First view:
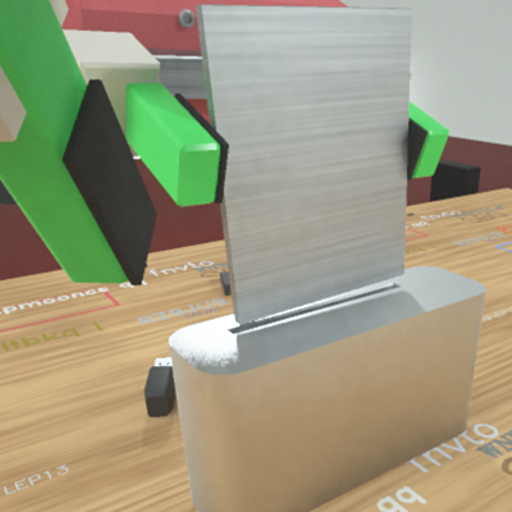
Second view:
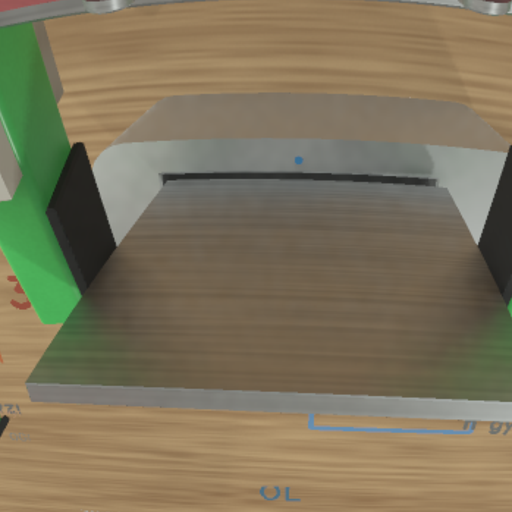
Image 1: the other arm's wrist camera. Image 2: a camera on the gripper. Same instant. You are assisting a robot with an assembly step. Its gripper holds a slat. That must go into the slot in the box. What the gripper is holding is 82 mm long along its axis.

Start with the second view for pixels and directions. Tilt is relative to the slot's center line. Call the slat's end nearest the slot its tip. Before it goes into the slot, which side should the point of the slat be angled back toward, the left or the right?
It should be angled back toward the left.
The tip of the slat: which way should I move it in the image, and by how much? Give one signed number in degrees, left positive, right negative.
2°
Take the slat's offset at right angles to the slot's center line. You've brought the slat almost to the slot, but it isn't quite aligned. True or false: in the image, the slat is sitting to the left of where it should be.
False
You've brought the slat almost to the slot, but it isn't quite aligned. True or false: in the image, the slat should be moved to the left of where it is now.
True
